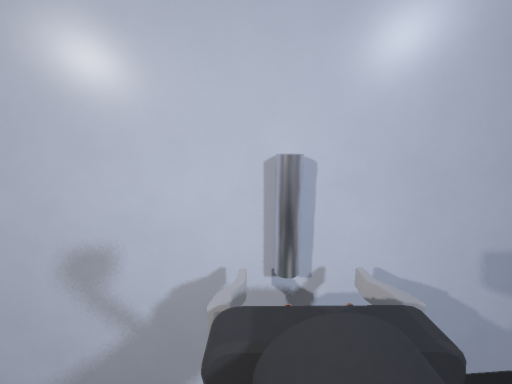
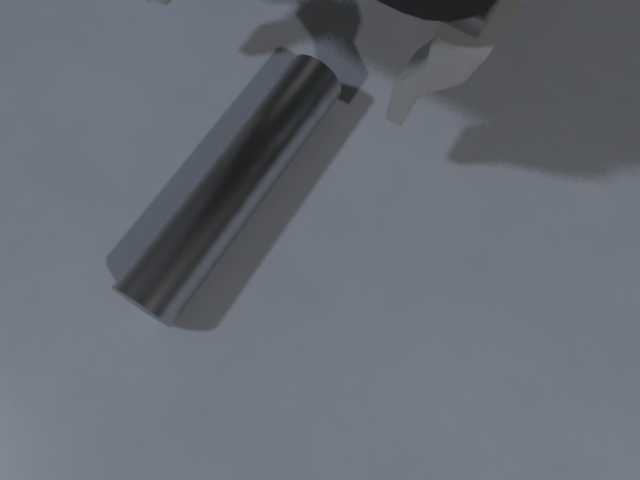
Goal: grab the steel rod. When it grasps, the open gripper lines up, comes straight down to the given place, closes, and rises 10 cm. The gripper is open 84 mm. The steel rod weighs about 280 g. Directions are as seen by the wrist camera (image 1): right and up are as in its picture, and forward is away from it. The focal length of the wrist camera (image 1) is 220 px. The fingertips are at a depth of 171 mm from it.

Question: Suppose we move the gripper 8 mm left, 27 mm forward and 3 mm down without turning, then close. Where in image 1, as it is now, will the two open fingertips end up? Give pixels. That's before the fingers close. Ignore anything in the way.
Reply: [239, 269] and [332, 268]

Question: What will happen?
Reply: It's held firmly, and lifts cleanly.
